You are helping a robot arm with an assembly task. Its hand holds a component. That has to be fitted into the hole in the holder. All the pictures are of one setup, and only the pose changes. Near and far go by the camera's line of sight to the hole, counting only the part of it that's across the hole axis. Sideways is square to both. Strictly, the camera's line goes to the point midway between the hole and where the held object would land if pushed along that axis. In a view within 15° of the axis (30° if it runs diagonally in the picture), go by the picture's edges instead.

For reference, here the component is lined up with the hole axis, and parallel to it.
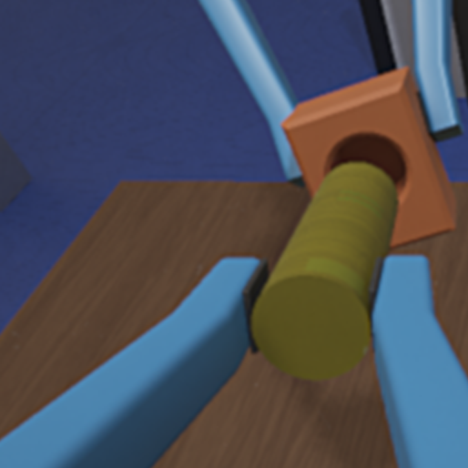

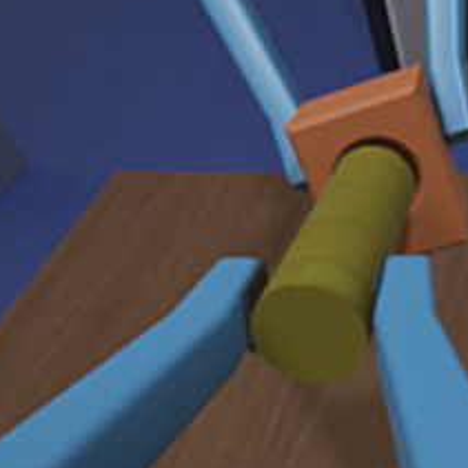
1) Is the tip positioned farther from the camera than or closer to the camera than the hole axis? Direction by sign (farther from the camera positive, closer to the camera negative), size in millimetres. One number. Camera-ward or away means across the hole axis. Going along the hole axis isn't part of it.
-2.3
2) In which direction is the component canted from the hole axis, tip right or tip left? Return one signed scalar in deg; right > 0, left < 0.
3
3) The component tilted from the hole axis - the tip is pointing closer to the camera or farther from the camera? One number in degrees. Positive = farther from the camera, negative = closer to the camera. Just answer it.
-5
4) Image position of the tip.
(374, 184)
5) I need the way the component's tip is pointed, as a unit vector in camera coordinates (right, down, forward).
[0.12, -0.46, 0.88]

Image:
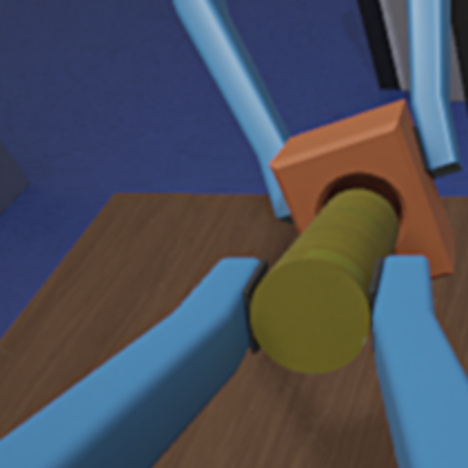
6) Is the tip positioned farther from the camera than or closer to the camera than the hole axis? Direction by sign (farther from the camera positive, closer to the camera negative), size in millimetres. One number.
0.2
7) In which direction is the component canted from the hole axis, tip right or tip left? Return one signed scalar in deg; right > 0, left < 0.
3
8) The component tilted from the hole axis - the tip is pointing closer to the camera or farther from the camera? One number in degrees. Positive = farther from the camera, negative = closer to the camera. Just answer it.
8
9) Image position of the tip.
(359, 229)
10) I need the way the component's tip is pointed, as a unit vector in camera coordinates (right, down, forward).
[0.04, -0.24, 0.97]
